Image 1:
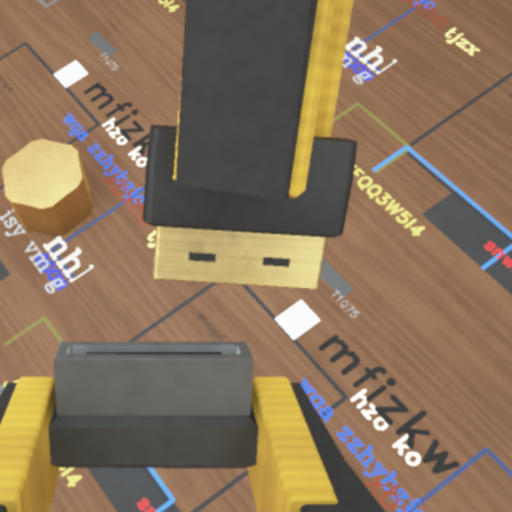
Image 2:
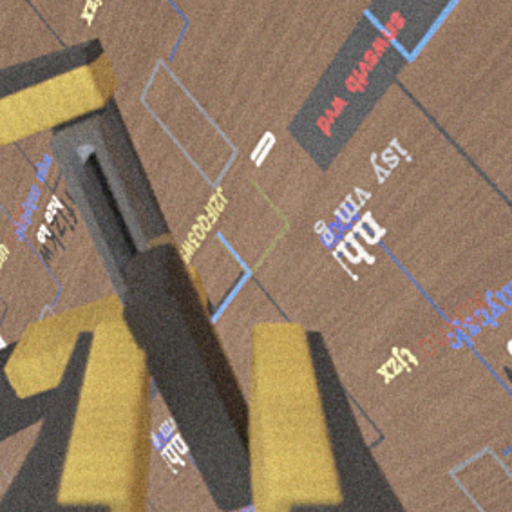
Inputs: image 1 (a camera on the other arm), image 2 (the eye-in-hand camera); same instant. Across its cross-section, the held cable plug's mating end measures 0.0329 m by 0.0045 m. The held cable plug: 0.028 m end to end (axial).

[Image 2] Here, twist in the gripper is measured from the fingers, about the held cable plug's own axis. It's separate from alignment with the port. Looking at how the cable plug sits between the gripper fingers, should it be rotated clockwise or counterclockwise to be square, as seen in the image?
Clockwise
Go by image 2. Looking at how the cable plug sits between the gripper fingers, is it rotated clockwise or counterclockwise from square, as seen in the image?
Counterclockwise
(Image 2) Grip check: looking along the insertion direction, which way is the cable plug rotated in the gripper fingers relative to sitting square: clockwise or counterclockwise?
Counterclockwise
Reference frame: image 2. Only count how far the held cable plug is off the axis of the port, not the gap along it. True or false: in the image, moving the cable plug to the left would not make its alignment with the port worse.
True
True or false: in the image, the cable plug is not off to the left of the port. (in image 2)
True
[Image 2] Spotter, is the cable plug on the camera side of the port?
No
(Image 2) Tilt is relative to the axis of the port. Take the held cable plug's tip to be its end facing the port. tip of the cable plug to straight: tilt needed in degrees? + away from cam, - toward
+4°
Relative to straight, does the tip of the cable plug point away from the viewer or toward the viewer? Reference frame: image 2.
toward
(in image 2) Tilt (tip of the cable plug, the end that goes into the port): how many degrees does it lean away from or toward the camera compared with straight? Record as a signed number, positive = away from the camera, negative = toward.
-4°
